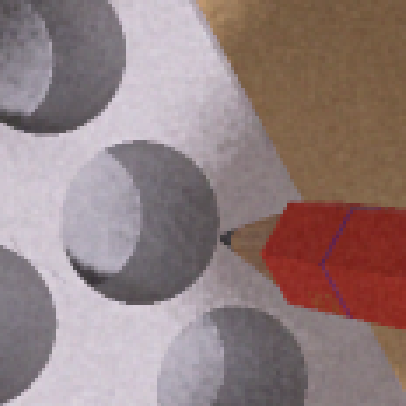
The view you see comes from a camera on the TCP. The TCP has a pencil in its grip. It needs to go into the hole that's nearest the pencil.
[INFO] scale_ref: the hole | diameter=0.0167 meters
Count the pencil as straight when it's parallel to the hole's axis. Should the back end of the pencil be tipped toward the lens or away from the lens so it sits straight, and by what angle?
Away from the lens, 3°
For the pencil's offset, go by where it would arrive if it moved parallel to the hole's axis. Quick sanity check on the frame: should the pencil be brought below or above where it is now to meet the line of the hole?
Above
